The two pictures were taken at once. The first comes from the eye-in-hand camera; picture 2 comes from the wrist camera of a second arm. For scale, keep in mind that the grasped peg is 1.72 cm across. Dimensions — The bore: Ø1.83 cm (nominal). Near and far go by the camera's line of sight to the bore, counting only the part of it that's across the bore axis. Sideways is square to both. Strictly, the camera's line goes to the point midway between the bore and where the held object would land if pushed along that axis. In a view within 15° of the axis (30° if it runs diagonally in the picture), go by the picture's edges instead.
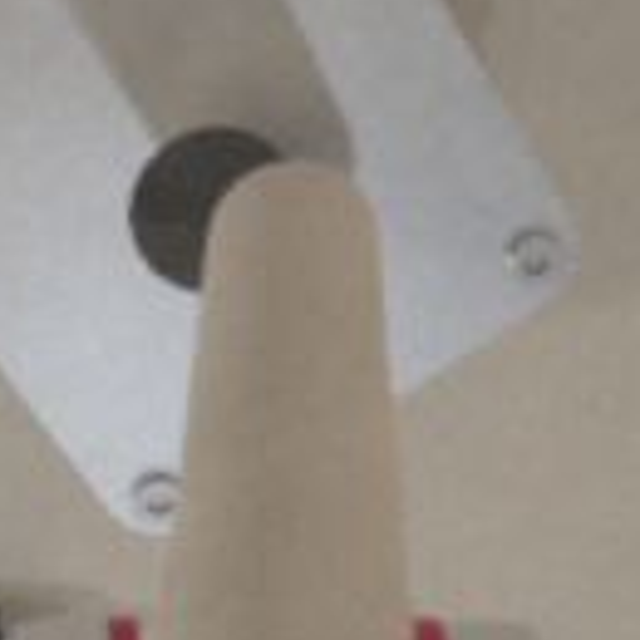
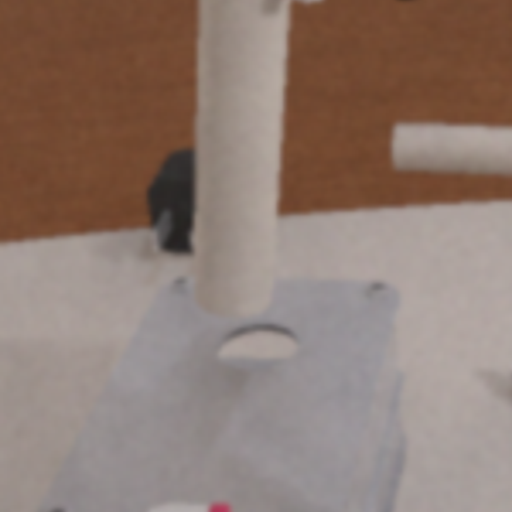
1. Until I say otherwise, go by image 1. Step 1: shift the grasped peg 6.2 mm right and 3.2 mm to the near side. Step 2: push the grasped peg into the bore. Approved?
Not yet. That move goes the wrong way. Swing the grasped peg's tail end 9° right, pivoting on its leading end. Move the grasped peg 6.2 mm left and 3.2 mm to the near side. Then guide it straight in.
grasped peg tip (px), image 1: (292, 242)
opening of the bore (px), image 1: (214, 211)
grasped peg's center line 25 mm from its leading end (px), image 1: (290, 341)
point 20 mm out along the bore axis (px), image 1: (234, 268)
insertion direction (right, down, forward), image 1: [0.02, -0.46, 0.89]
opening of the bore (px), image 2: (257, 346)
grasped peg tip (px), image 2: (232, 296)
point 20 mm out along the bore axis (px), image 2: (247, 268)
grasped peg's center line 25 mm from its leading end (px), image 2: (236, 198)
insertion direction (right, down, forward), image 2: [0.08, 0.76, 0.64]
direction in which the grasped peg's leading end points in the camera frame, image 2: [-0.07, 0.73, 0.68]
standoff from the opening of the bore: 10.3 mm
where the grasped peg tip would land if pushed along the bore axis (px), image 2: (238, 334)
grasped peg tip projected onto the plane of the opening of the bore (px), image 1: (279, 214)
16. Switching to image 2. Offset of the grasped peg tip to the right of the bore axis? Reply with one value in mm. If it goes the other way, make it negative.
-3.9
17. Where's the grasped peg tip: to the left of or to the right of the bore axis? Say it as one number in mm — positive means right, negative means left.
-3.9
